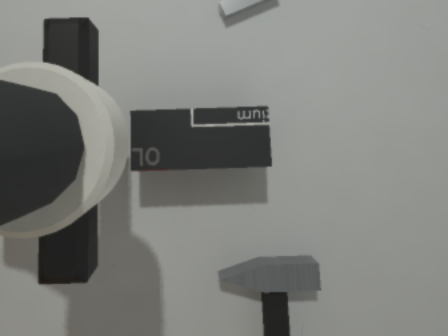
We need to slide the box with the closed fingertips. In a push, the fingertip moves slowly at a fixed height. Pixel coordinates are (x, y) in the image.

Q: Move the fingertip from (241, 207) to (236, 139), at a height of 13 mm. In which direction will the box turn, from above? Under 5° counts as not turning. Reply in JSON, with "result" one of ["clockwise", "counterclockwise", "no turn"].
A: {"result": "counterclockwise"}
